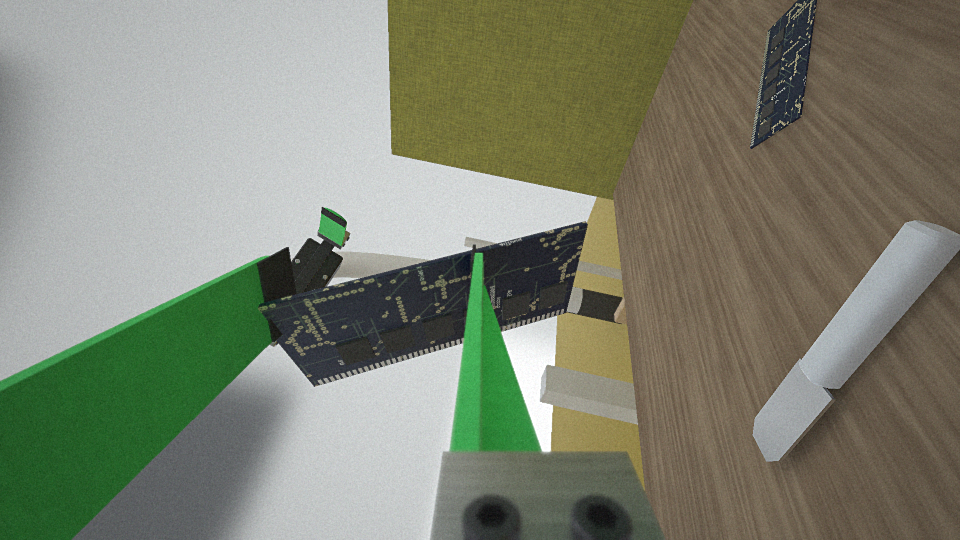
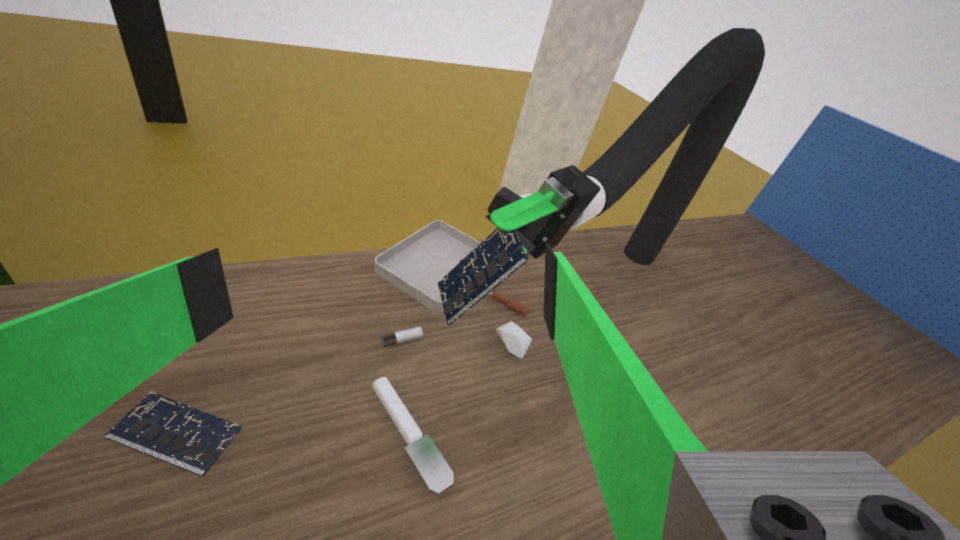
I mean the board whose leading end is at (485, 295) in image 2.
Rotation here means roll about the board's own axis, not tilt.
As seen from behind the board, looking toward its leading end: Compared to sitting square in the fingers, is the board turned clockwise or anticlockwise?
Anticlockwise
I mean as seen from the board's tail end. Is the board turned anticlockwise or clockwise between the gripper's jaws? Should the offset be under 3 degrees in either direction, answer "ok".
Anticlockwise
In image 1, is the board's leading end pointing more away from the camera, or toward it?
Away
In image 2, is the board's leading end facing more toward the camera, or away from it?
Toward
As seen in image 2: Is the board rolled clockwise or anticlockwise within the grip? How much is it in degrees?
Clockwise, 18 degrees
